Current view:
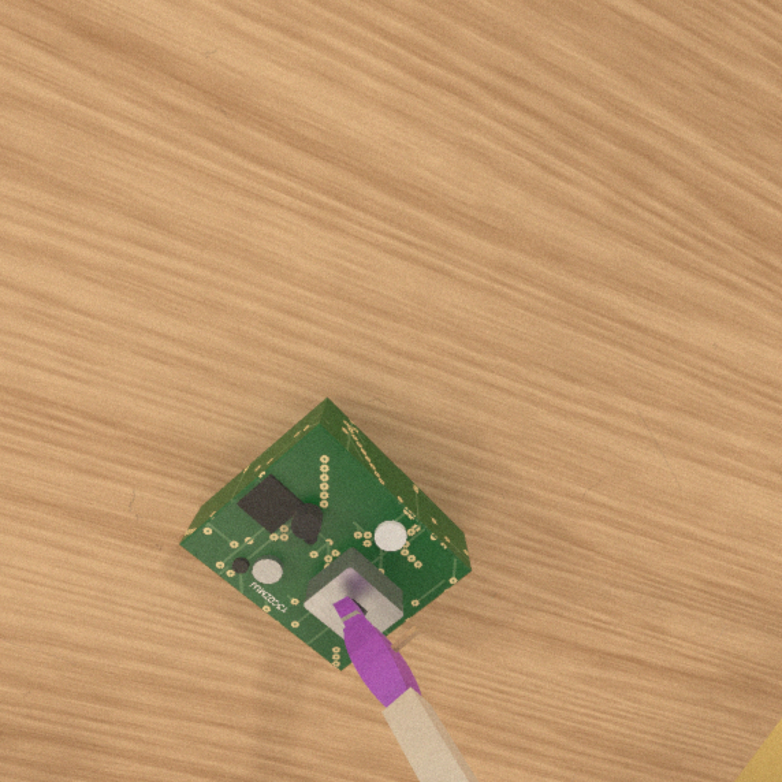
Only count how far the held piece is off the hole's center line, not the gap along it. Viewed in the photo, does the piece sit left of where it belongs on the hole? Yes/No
Yes
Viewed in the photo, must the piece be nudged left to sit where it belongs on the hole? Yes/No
No
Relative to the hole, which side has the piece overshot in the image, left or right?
Left
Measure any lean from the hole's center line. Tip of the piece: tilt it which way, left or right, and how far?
26° to the right
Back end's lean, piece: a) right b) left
a
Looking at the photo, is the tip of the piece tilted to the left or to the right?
To the left.
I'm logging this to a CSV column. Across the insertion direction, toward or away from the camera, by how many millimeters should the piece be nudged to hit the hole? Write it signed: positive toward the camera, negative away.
-3.4
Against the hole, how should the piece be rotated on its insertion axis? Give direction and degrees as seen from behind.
Anticlockwise 10°
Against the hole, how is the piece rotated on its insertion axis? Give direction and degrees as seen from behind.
Clockwise 10°
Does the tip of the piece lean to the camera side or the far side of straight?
It leans to the camera side, by 5°.
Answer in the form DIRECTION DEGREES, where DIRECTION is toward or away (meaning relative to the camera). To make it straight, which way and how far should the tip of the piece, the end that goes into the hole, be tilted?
away 5
